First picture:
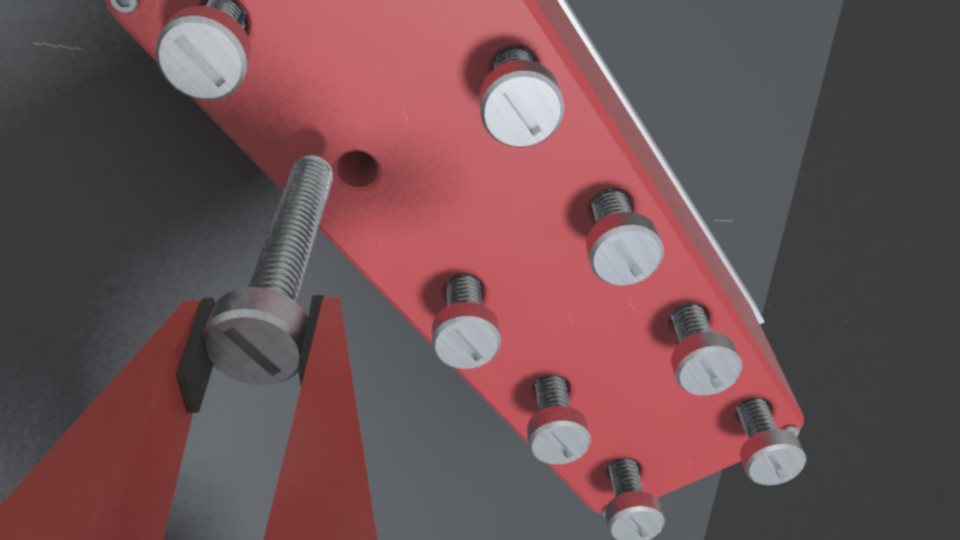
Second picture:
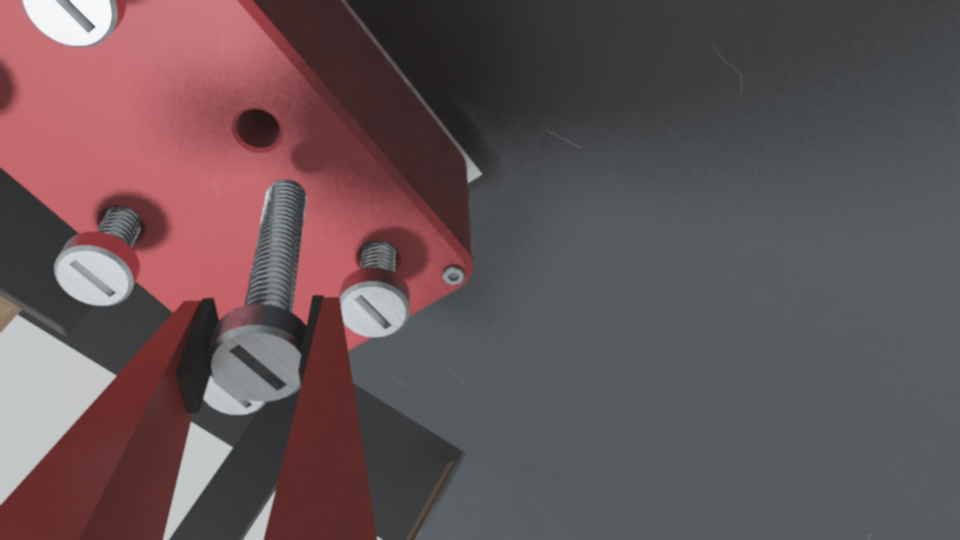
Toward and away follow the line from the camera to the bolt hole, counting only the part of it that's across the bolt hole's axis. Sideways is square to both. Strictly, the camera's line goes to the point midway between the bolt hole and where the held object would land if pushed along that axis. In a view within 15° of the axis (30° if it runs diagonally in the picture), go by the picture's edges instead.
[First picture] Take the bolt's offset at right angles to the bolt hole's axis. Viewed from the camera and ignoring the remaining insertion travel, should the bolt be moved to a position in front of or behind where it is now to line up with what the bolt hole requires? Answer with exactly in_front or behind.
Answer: behind
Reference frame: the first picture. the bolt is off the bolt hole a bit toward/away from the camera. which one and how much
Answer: toward, 6 mm
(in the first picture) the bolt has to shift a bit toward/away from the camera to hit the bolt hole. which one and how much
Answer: away, 6 mm
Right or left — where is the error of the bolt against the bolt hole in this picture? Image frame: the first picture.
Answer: Left
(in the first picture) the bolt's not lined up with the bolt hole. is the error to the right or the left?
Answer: to the left
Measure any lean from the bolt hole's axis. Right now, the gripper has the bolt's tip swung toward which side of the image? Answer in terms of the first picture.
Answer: Right
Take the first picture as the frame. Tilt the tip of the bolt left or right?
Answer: Left
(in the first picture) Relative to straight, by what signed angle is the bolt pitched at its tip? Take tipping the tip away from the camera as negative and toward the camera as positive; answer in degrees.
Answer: +2°
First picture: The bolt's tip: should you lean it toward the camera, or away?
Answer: away
